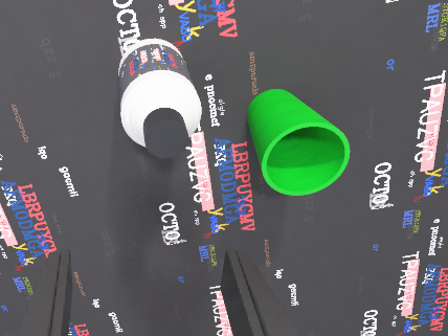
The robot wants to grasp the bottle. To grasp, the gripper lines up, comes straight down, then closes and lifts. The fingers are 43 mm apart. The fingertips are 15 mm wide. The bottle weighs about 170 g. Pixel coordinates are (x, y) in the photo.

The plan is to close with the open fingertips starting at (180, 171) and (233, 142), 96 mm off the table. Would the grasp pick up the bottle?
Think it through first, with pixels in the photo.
Way in: clear.
Between the pads: nothing. They close 15 mm to the side of it.
Answer: No.
